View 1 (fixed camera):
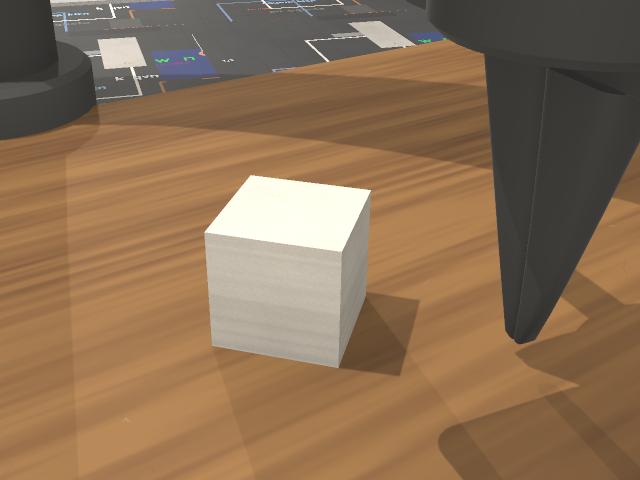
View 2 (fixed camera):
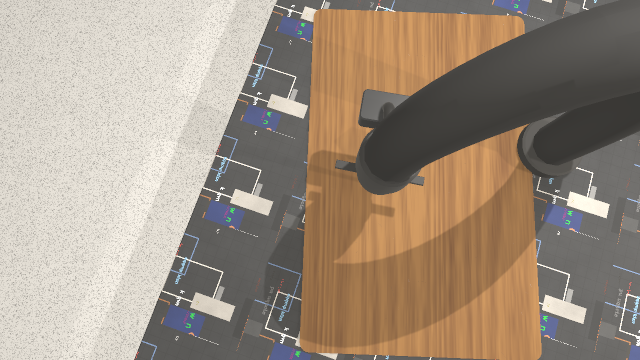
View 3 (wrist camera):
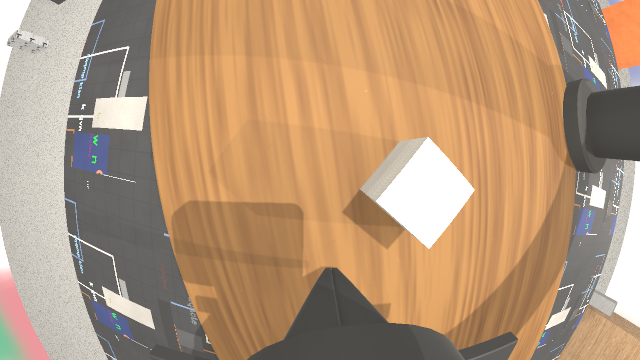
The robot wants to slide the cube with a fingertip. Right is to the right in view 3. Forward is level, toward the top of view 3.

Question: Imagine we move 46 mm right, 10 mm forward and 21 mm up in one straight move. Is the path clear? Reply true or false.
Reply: true
